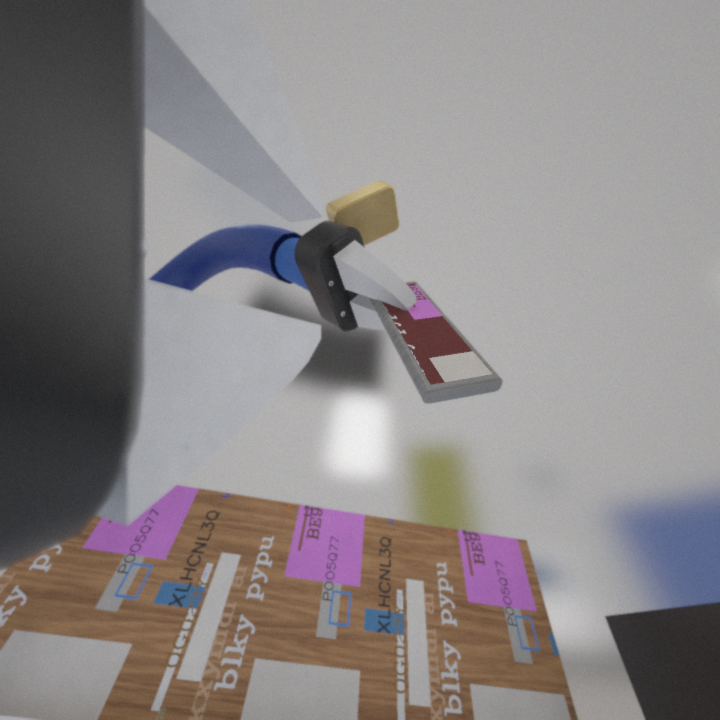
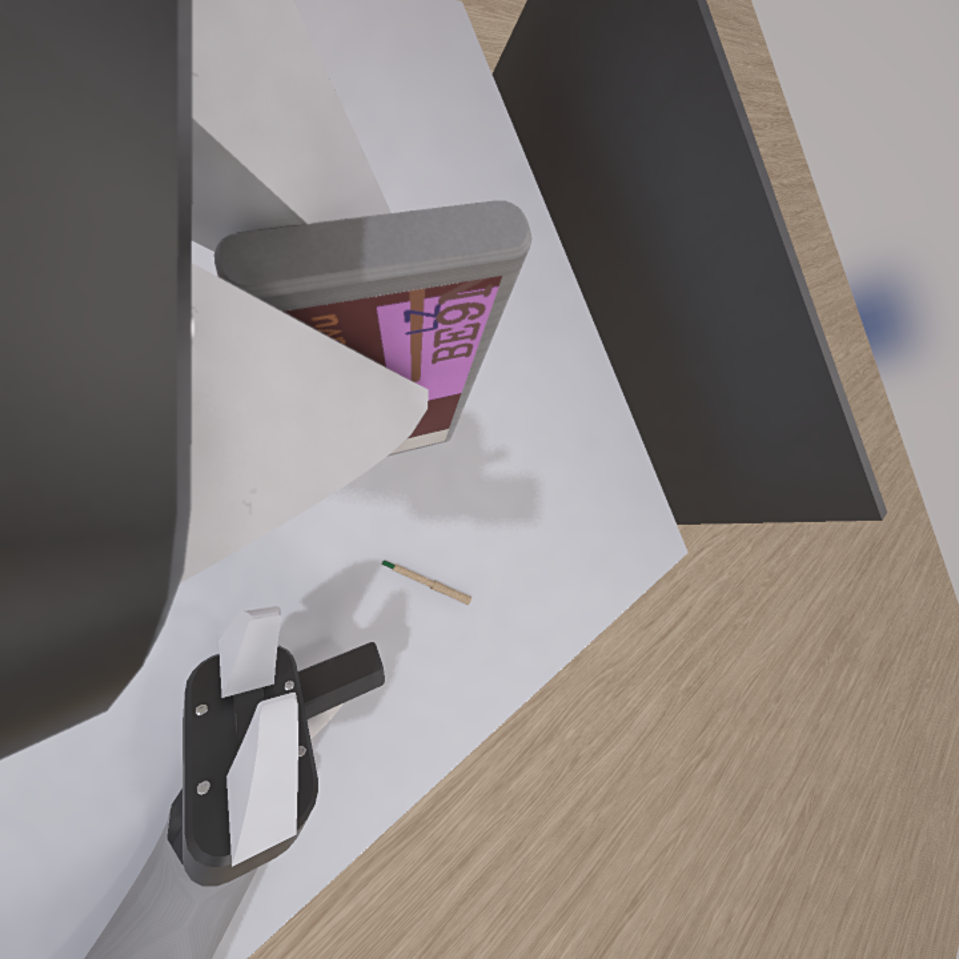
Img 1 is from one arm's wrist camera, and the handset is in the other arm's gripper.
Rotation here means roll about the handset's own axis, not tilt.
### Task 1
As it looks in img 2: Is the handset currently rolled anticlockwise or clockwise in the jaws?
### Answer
anticlockwise
